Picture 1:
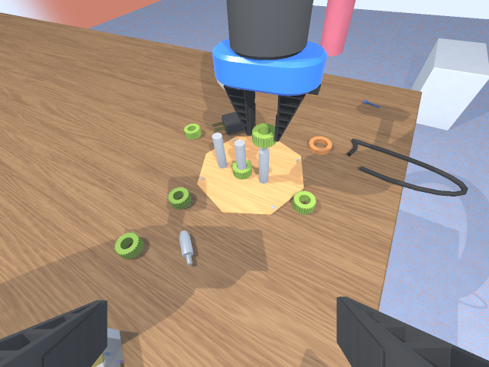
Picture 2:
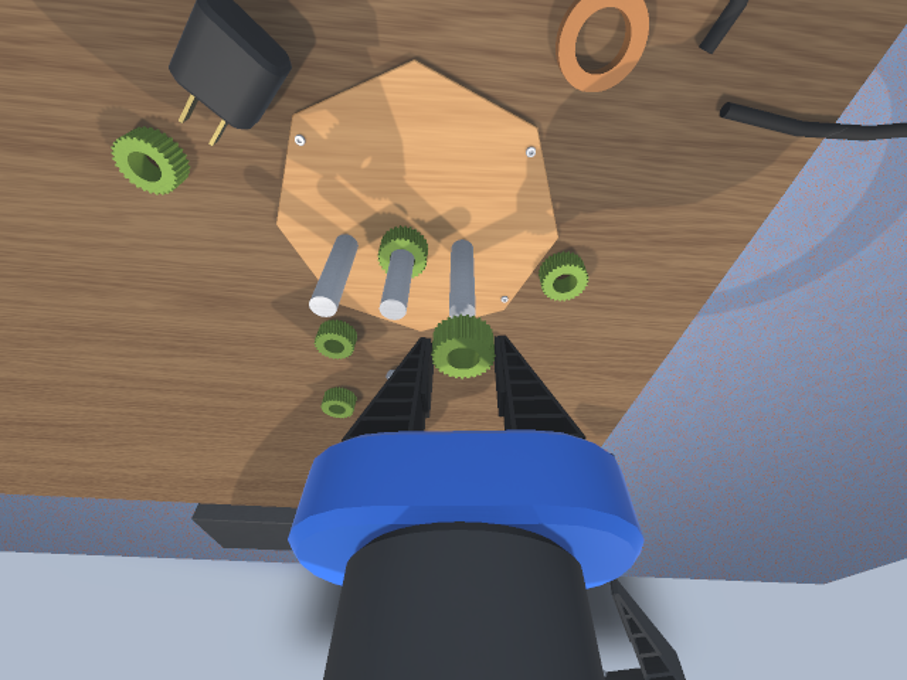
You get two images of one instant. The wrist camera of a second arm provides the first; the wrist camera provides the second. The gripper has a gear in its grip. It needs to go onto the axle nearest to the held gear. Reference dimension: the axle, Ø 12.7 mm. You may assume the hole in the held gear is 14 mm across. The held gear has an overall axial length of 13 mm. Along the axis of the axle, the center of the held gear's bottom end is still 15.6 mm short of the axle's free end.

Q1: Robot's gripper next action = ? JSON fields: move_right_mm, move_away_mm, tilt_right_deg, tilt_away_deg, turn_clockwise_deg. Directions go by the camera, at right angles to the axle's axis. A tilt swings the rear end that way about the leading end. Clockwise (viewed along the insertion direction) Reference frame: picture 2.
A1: {"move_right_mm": -0.4, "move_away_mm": 0.0, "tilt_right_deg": 0, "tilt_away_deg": 0, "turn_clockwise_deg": 0}
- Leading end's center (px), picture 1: x=264, y=140
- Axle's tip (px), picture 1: x=263, y=150
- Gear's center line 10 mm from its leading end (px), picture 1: x=264, y=133
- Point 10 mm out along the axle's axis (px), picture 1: x=264, y=144
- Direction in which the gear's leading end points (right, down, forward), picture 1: [0.06, 0.62, 0.78]
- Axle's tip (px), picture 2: x=462, y=312
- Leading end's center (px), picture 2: x=463, y=336
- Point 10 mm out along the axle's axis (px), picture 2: x=462, y=327
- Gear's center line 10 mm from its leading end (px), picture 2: x=463, y=353
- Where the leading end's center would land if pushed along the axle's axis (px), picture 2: x=463, y=312
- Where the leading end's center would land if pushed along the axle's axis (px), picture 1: x=264, y=150

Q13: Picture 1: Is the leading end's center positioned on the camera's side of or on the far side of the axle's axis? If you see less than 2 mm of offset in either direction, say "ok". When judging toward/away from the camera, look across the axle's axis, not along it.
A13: ok

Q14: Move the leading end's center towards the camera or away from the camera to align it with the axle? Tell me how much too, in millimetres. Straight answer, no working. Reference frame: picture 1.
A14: Away, 0.1 mm
